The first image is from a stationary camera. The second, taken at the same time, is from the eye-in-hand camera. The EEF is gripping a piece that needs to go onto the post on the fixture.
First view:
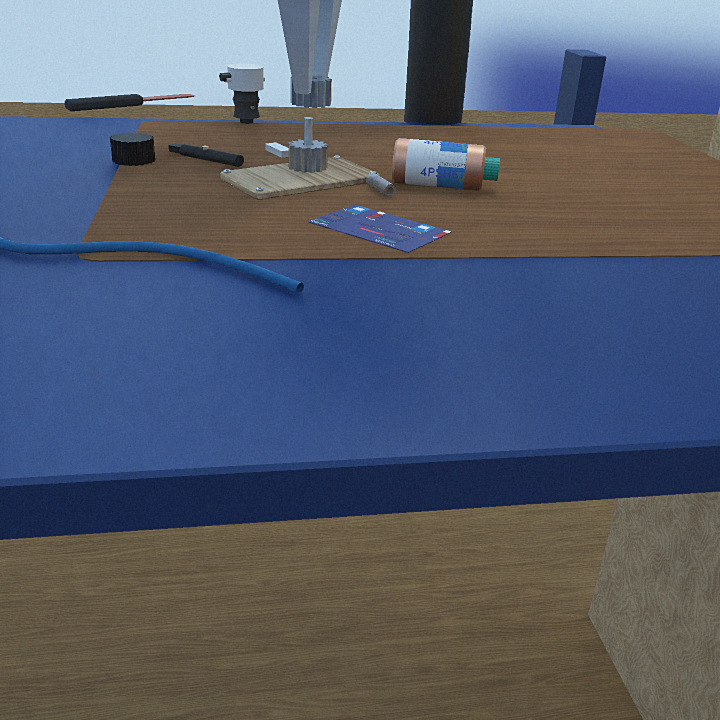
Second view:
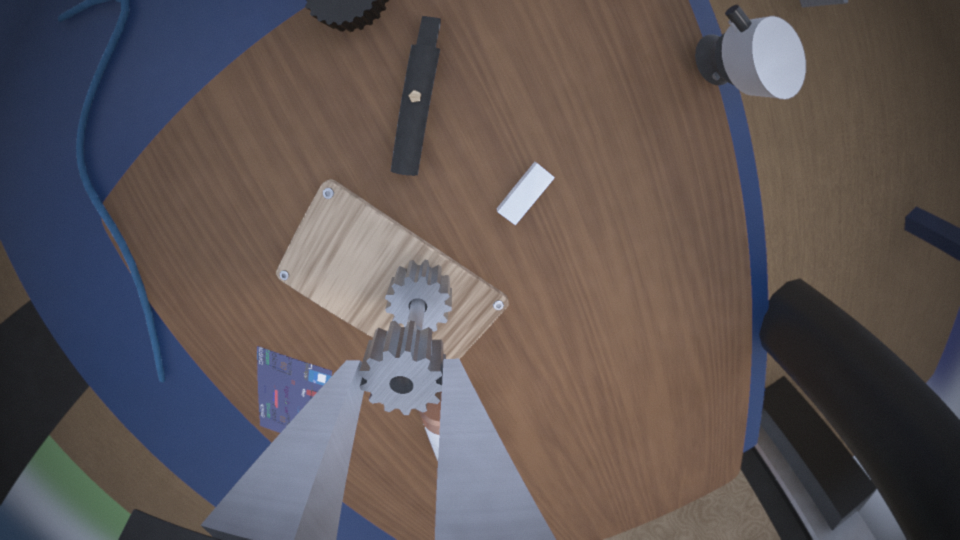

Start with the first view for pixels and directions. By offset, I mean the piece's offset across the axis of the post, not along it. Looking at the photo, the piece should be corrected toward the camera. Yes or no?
No

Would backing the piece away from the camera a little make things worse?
No

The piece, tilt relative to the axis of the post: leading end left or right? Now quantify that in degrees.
0°

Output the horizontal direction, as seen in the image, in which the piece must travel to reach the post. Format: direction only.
left
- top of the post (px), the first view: [308, 118]
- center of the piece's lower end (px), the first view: [310, 103]
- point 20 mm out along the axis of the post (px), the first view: [308, 92]
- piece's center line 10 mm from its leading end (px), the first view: [311, 91]
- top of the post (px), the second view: [413, 331]
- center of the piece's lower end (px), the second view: [406, 353]
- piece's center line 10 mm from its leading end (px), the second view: [403, 368]
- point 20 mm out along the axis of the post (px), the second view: [409, 360]
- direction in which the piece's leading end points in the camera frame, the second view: [-0.06, -0.42, 0.90]
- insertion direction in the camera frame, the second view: [-0.06, -0.42, 0.90]
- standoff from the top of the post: 12 mm
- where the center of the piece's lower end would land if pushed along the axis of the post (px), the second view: [409, 336]
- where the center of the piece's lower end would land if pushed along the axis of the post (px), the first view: [310, 118]
